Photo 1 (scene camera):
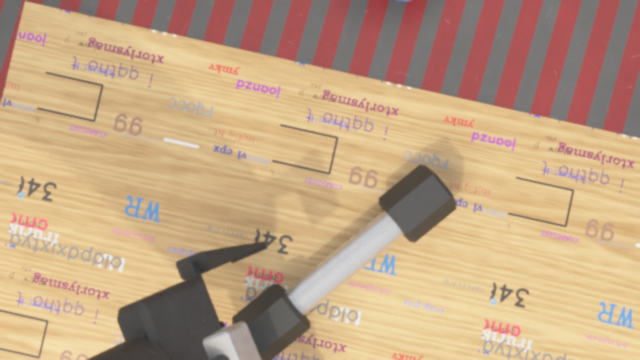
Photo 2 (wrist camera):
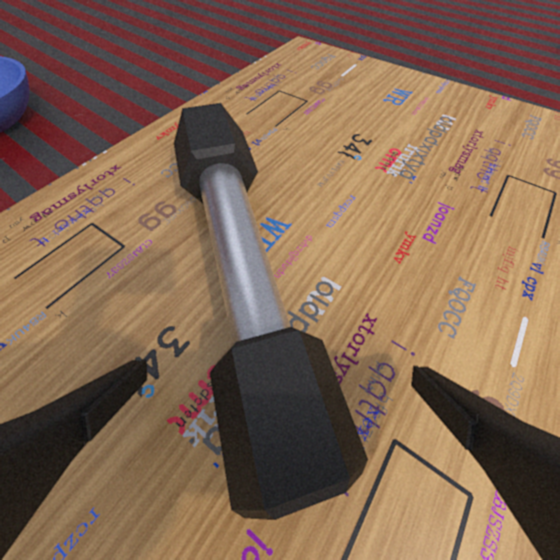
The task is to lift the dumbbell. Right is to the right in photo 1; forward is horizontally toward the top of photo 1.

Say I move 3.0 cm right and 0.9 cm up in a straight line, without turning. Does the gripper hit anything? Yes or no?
No
